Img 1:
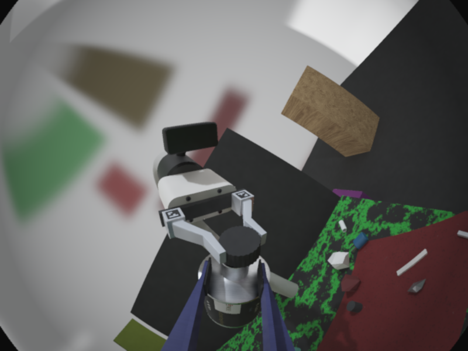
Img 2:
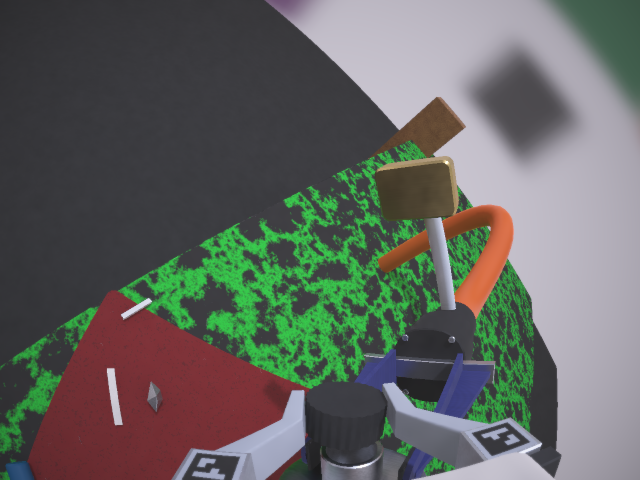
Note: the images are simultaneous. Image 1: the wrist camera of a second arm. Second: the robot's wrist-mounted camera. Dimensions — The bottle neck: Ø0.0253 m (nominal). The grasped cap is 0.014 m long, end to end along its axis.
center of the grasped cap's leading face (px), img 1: (240, 251)
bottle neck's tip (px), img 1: (235, 256)
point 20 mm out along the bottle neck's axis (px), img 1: (235, 240)
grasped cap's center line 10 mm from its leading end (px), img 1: (239, 243)
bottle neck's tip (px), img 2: (351, 448)
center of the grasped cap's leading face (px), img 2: (343, 427)
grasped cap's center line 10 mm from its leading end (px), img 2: (346, 407)
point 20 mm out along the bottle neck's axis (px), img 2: (350, 407)
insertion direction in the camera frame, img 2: [0.06, 1.00, -0.04]
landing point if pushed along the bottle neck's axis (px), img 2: (344, 443)
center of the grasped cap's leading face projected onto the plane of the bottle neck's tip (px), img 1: (240, 258)
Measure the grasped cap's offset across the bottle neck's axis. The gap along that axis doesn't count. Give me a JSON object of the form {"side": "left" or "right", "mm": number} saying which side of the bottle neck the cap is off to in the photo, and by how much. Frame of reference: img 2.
{"side": "left", "mm": 3}
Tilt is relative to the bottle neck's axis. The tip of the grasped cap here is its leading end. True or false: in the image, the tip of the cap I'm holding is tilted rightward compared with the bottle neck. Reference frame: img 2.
False
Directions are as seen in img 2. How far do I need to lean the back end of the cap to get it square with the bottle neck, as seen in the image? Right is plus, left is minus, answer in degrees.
-6°
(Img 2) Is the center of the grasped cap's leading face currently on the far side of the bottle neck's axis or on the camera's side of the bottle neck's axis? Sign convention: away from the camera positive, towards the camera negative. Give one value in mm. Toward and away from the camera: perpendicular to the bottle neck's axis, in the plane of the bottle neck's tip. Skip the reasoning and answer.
+4
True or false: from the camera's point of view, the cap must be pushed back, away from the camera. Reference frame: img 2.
False
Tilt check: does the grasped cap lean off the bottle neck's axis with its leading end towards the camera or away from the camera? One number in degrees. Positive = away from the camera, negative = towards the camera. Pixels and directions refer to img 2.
0
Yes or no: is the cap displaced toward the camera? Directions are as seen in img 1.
Yes
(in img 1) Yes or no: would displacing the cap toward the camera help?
No
